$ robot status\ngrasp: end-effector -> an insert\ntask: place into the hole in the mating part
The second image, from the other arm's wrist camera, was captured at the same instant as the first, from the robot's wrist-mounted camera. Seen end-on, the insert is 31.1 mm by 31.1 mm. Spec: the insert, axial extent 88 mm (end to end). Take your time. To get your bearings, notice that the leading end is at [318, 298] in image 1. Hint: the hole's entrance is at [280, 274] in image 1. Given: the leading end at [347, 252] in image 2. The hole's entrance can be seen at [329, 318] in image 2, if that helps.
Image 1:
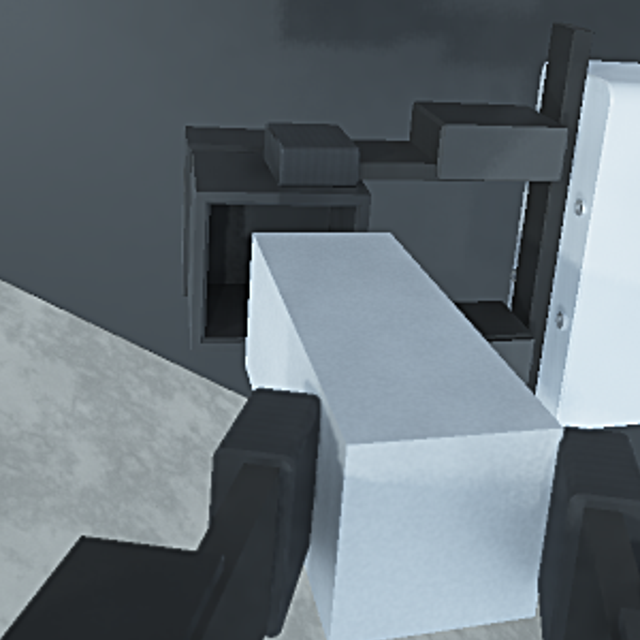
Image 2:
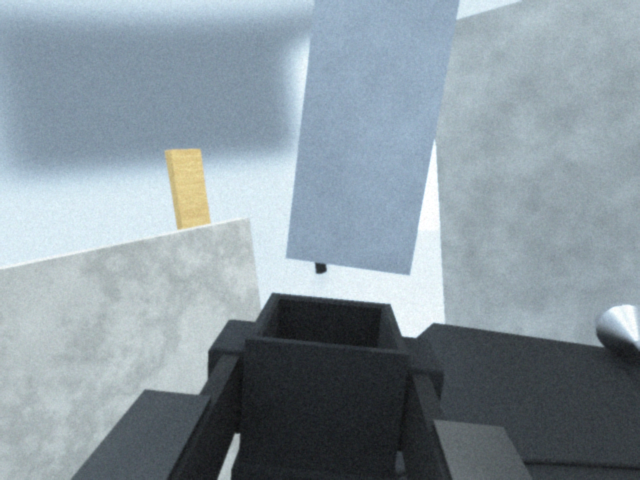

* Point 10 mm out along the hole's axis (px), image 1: [285, 290]
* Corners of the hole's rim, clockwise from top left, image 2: [279, 296], [381, 305], [394, 348], [260, 335]
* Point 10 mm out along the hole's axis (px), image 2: [331, 286]
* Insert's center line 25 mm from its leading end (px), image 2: [360, 163]
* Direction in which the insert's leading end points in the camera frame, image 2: [-0.13, 0.97, 0.22]
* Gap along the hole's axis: 22 mm
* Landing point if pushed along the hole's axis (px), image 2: [340, 326]
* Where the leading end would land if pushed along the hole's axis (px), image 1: [304, 260]
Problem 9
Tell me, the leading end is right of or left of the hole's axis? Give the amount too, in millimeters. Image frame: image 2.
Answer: 4 mm right
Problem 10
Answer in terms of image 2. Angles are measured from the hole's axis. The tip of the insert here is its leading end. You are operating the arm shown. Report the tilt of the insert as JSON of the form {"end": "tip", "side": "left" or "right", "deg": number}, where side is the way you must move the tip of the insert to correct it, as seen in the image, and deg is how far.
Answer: {"end": "tip", "side": "right", "deg": 3}
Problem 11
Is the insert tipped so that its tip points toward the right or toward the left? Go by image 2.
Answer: Its tip points toward the left.
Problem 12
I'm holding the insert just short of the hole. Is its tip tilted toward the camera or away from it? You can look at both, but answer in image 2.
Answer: Away from the camera.
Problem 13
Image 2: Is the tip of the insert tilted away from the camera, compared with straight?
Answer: Yes
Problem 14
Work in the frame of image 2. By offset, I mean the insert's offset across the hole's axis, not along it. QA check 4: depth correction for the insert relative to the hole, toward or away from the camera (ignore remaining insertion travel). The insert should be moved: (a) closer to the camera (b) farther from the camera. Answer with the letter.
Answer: b
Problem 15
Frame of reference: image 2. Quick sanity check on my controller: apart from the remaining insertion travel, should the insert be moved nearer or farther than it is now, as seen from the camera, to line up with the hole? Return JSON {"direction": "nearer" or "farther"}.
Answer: {"direction": "farther"}
